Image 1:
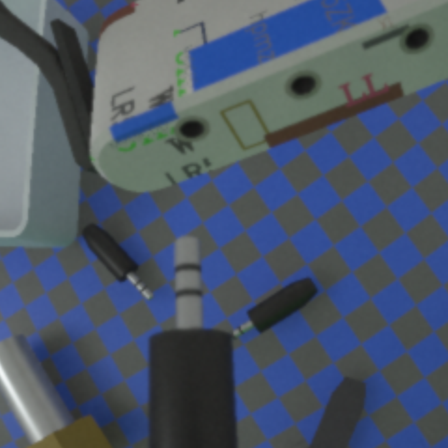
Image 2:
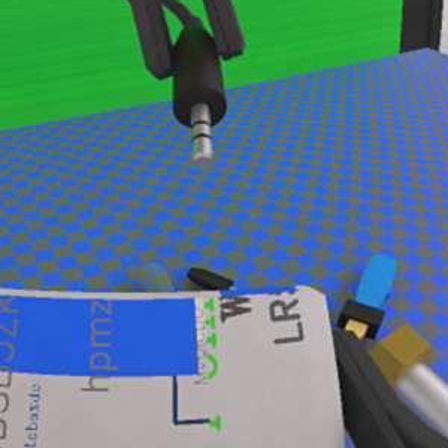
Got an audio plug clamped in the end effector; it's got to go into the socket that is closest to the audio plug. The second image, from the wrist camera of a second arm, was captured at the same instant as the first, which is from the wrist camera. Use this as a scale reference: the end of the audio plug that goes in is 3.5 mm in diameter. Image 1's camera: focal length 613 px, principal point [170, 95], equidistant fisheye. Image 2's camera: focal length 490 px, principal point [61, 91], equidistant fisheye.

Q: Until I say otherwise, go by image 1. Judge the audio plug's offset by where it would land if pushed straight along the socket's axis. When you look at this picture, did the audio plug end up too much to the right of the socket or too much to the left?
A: left
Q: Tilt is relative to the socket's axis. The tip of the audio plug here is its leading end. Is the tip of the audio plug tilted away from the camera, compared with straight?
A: No
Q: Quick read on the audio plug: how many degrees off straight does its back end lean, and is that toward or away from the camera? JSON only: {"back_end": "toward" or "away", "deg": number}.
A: {"back_end": "away", "deg": 11}
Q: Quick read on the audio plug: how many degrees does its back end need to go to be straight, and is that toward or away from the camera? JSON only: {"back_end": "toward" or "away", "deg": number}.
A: {"back_end": "toward", "deg": 11}
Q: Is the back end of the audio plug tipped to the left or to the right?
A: left
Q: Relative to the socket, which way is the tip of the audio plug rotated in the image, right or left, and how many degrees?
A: Right, 2 degrees
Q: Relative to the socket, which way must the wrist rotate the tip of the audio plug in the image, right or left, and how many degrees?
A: Left, 2 degrees
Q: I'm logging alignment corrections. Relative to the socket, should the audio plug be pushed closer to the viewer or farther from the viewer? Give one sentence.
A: It should be pushed farther from the viewer.
